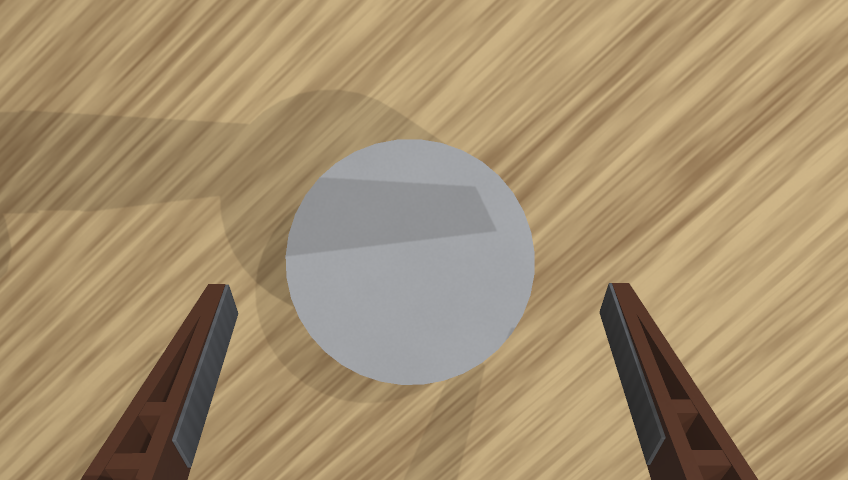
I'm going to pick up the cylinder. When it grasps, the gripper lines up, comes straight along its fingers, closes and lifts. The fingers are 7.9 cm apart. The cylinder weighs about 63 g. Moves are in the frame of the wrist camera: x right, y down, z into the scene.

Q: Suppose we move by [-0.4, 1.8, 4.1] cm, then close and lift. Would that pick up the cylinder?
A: No.

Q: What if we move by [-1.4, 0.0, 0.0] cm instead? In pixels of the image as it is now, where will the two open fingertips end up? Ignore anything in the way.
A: [169, 299] and [539, 297]

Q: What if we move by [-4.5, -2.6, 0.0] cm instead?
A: [22, 176] and [392, 175]

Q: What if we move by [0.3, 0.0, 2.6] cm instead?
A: [278, 288] and [582, 287]

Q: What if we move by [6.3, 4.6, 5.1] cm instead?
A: [496, 432] and [755, 431]

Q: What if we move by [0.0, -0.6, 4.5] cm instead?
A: [285, 261] and [555, 261]

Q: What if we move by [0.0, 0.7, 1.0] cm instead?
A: [248, 325] and [590, 324]

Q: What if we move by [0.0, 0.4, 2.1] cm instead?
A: [262, 305] and [577, 304]
